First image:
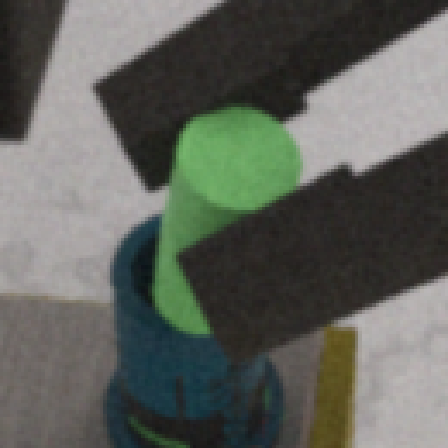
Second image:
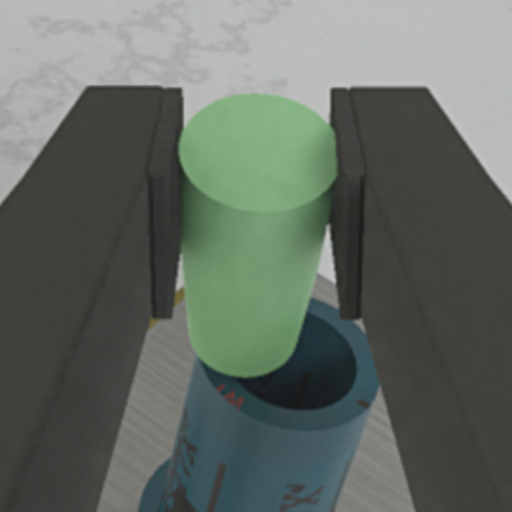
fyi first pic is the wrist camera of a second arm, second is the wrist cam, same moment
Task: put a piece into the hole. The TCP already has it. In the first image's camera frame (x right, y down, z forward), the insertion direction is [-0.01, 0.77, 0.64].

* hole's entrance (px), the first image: (188, 269)
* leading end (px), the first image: (199, 294)
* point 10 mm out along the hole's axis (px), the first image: (185, 208)
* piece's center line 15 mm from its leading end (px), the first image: (225, 208)
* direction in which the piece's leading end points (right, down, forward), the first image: [-0.21, 0.73, 0.65]
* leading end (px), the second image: (243, 330)
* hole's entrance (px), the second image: (290, 356)
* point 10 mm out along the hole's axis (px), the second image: (314, 275)
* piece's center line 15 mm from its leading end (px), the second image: (253, 220)
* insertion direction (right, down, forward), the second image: [-0.18, 0.80, 0.57]
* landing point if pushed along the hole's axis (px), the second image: (239, 343)
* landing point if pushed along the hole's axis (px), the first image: (199, 304)
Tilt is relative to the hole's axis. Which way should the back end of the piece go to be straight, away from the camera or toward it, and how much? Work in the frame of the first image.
Away from the camera, 3.3 degrees.
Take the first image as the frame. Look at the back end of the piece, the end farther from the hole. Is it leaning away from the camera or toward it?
Toward it
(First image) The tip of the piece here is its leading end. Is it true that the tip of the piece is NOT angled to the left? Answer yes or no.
no
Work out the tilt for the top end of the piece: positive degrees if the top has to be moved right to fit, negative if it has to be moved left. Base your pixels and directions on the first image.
-11.2°
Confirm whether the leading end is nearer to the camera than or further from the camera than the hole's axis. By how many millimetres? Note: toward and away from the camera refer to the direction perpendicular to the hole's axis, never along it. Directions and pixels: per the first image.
5 mm nearer
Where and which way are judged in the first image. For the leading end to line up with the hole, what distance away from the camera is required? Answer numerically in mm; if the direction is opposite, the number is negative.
5
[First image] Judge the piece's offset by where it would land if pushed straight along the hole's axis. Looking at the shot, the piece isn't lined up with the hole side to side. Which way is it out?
Right
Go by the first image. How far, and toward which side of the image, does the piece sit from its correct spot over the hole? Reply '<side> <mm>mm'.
right 1mm
